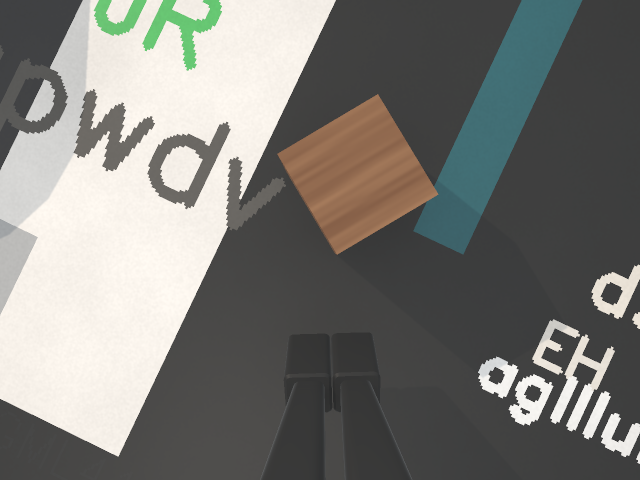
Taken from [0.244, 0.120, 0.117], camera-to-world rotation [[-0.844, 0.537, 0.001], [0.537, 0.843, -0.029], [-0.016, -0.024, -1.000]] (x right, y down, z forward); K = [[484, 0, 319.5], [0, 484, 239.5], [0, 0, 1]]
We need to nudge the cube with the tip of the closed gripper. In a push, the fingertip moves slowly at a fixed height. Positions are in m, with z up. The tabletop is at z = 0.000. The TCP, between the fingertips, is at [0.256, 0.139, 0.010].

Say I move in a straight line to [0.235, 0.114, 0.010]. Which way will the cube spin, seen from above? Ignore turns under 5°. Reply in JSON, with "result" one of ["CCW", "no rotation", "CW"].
{"result": "CW"}

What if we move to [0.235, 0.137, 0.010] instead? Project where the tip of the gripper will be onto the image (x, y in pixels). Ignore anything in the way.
[403, 291]
